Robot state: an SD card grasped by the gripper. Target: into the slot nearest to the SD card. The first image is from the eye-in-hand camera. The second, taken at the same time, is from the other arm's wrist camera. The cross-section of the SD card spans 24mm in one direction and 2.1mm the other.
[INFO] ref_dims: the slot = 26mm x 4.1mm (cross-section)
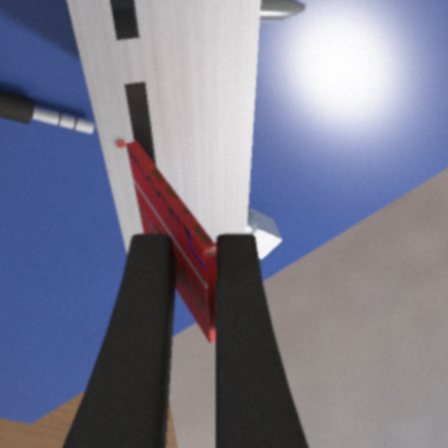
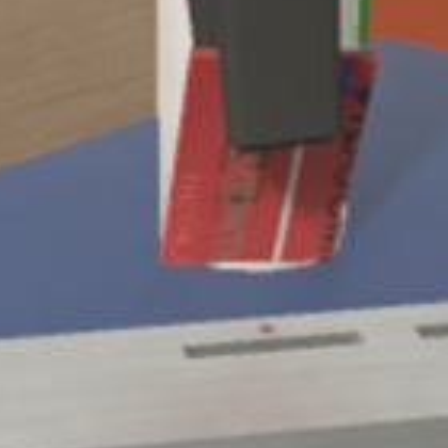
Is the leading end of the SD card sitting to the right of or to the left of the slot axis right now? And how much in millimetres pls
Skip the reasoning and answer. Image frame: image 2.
left, 4 mm

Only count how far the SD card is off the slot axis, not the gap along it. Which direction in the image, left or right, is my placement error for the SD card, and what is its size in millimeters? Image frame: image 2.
Left, 4 mm

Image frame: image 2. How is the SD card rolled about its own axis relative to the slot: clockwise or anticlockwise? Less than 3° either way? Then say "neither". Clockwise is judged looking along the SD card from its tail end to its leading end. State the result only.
neither

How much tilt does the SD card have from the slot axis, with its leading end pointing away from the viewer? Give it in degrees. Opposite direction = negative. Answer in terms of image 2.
13

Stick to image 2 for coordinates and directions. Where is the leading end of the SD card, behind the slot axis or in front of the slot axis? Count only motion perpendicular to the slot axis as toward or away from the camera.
behind

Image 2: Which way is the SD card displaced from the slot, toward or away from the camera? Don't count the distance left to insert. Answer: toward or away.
away

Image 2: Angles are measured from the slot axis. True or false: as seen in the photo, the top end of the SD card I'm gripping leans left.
False

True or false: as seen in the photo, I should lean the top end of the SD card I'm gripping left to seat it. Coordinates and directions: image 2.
True
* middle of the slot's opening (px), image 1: (143, 140)
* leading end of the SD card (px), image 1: (140, 193)
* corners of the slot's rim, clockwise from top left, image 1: (124, 84), (145, 81), (159, 185), (141, 188)
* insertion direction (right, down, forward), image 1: [-0.23, -0.76, 0.61]
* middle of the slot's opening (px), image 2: (274, 344)
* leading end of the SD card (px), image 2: (245, 258)
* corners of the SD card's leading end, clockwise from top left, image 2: (160, 255), (326, 252), (330, 261), (162, 265)
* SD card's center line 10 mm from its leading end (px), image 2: (257, 199)
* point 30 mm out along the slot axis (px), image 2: (283, 139)
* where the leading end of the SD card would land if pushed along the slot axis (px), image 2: (243, 338)
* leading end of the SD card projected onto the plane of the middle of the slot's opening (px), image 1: (133, 156)

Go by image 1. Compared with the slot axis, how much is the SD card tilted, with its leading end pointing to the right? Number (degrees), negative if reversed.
-15

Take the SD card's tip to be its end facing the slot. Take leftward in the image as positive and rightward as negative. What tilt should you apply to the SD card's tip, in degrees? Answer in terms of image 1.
-15°
